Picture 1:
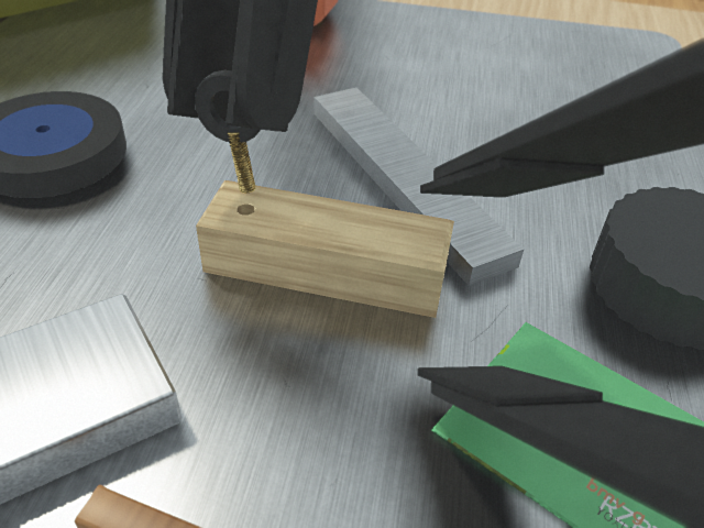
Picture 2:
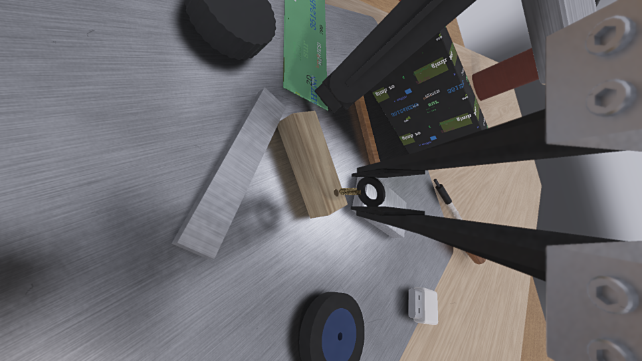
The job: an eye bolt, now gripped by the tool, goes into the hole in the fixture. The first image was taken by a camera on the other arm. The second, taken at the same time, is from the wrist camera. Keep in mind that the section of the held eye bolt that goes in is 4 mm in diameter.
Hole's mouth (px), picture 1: (245,209)
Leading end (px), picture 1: (247,189)
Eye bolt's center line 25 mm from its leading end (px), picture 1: (226,88)
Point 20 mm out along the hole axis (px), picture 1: (239,137)
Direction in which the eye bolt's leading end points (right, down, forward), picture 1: [0.10, 0.81, 0.57]
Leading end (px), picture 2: (341,191)
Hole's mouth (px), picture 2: (336,192)
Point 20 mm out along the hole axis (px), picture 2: (364,186)
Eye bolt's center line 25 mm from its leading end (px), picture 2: (378,191)
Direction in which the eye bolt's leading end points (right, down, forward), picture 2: [-0.69, 0.01, 0.72]
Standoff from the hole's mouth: 4.9 mm
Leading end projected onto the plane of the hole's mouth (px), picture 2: (334,192)
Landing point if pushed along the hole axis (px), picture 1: (249,205)
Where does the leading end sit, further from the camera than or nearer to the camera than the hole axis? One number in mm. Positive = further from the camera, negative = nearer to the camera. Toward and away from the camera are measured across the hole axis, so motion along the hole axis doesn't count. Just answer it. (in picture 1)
1.2
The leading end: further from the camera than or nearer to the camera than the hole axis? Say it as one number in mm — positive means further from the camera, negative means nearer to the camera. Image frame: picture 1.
1.2
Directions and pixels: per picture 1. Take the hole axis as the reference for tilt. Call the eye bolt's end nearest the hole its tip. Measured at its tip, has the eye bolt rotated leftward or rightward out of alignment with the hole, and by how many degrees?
Rightward, 7°
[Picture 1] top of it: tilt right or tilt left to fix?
right
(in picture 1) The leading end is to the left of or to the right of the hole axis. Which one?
Right
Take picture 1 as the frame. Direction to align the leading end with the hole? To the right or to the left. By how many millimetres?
Left, 0.9 mm
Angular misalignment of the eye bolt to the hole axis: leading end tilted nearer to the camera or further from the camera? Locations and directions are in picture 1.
Nearer
